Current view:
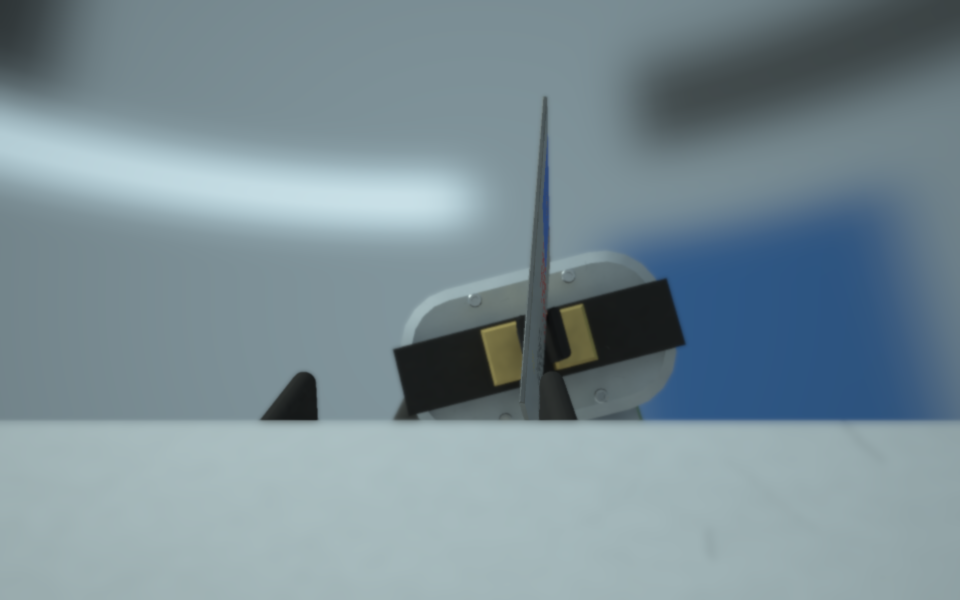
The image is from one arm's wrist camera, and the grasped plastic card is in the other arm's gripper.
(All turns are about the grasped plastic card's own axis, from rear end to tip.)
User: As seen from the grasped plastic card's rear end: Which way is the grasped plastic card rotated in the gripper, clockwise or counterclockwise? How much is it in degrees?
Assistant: Counterclockwise, 19 degrees
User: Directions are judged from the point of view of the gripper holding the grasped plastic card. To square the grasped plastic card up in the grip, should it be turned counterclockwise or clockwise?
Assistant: Clockwise
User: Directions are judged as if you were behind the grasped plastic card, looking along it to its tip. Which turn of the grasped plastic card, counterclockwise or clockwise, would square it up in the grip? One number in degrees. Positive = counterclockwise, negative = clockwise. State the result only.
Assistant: -19
